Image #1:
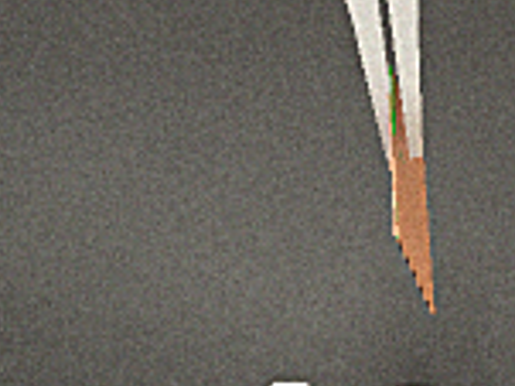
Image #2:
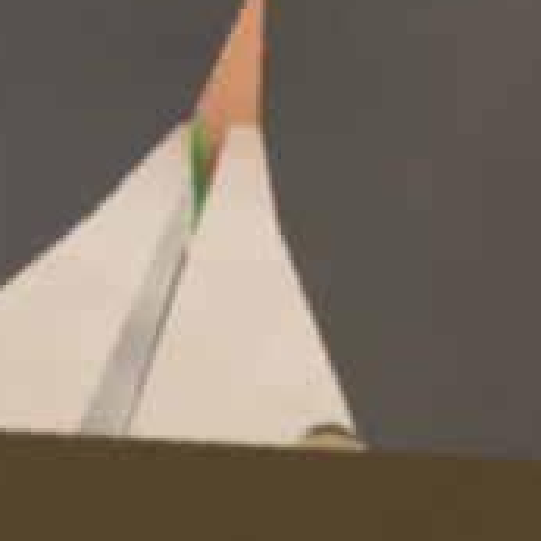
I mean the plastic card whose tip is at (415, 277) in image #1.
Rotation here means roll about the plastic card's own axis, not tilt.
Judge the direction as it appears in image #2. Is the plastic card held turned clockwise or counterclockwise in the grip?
Clockwise
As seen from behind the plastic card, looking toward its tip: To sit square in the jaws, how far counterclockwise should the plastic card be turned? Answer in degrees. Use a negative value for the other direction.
9
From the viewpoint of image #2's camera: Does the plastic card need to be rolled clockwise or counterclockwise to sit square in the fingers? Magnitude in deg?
9° counterclockwise
